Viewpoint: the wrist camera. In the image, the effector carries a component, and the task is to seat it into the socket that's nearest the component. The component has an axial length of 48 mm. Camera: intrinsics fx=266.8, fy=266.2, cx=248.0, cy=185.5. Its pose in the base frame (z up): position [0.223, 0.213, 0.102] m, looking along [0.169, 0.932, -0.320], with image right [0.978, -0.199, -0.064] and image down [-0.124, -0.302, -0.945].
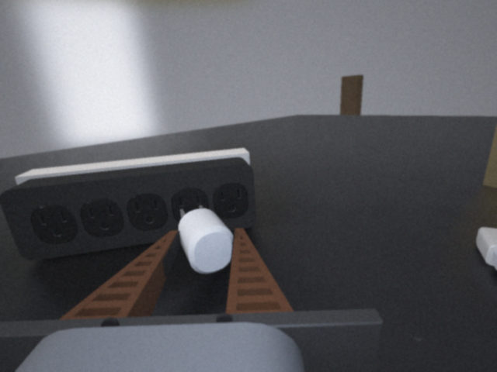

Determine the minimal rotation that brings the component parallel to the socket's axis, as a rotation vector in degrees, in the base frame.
[0, 0, -13]

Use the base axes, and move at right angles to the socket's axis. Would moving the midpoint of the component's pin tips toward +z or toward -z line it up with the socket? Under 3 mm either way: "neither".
neither

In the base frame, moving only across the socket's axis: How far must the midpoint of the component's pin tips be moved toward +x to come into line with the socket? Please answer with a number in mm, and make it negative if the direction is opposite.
-1

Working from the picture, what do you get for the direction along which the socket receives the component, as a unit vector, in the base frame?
[0.00, 1.00, 0.00]

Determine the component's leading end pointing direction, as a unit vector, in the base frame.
[-0.23, 0.97, 0.00]

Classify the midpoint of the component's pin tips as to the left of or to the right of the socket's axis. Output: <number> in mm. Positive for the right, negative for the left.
1

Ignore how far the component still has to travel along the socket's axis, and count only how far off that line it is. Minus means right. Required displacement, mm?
1 mm

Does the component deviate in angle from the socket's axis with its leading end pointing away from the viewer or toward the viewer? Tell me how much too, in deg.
2° away

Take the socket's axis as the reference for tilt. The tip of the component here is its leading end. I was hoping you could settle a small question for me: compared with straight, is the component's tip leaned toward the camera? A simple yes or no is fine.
No

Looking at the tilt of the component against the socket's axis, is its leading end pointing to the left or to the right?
left

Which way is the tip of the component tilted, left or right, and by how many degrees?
Left, 13 degrees

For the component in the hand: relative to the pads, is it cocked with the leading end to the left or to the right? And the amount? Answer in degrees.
25° left
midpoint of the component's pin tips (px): x=192, y=218
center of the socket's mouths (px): x=190, y=206
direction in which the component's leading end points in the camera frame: [-0.42, -0.27, 0.87]
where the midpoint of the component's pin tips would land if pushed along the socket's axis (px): x=192, y=207
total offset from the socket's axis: 1 mm
